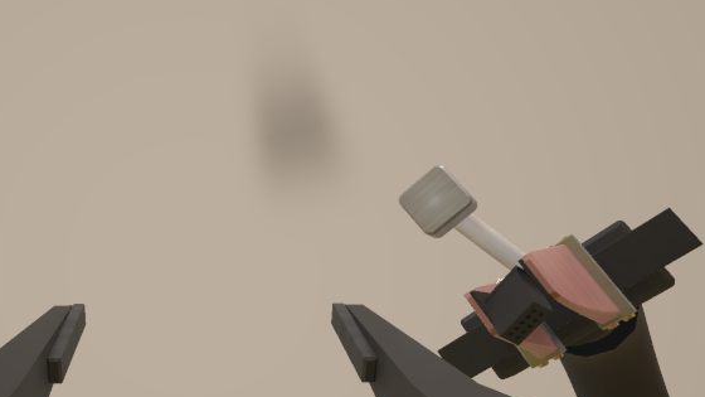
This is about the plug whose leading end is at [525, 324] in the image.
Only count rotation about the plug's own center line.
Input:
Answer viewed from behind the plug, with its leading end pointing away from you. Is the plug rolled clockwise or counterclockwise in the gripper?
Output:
Clockwise
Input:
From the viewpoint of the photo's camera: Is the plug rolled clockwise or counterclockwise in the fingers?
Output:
Counterclockwise
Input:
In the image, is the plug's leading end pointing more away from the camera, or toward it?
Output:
Toward
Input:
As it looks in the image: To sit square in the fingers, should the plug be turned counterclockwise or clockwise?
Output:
Clockwise
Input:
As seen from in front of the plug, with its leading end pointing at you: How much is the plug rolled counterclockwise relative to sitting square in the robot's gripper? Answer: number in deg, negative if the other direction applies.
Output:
18
